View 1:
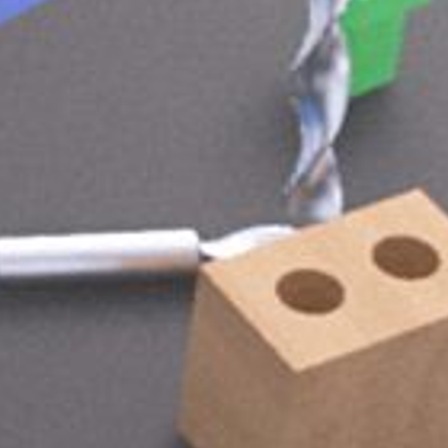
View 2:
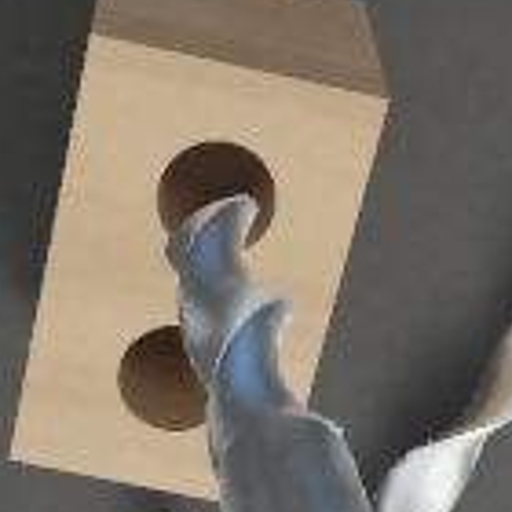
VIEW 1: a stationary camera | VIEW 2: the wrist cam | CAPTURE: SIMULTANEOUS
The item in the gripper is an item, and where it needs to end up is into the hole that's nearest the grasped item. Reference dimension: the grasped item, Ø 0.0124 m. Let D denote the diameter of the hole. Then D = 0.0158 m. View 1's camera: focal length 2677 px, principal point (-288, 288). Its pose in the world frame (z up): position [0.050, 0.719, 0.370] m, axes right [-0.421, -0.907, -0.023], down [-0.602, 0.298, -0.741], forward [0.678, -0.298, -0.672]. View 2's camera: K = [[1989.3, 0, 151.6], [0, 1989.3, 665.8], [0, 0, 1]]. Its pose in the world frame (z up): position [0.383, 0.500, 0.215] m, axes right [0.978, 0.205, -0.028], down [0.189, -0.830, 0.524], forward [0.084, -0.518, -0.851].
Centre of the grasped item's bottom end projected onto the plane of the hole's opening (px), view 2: (211, 158)
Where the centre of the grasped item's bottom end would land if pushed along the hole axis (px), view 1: (295, 303)
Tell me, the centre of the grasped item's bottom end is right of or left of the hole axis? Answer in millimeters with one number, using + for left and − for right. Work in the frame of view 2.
0.7
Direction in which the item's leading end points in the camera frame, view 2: [-0.08, -0.53, 0.85]
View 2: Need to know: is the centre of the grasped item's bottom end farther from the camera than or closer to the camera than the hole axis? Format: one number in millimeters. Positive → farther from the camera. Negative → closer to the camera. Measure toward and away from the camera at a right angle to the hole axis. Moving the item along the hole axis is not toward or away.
-5.5
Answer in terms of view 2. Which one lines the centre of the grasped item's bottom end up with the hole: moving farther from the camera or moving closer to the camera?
Farther
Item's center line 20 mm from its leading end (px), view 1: (316, 134)
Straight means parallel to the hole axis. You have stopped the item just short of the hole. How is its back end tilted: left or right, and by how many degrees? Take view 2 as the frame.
Right, 6°
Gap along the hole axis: 27.4 mm
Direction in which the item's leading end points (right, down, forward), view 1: [0.08, 0.79, 0.60]
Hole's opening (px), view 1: (310, 291)
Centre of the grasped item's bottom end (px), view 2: (210, 229)
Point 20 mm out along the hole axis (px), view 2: (216, 253)
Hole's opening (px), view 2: (216, 200)
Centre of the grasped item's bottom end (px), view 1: (311, 210)
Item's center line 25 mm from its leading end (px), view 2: (234, 309)
